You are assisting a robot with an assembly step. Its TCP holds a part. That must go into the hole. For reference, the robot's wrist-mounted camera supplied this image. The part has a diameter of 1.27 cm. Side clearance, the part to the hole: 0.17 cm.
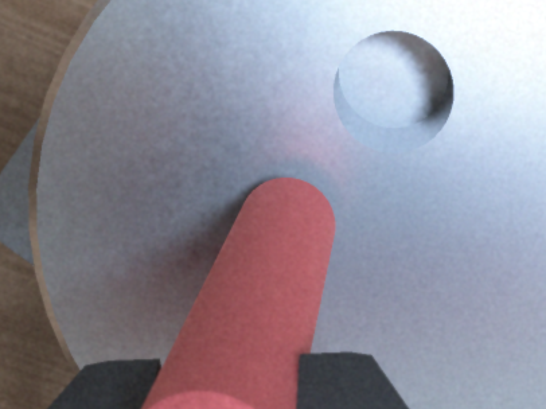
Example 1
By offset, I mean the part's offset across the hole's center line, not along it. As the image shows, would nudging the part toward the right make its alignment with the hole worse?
No
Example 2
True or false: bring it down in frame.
False
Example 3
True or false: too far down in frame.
True
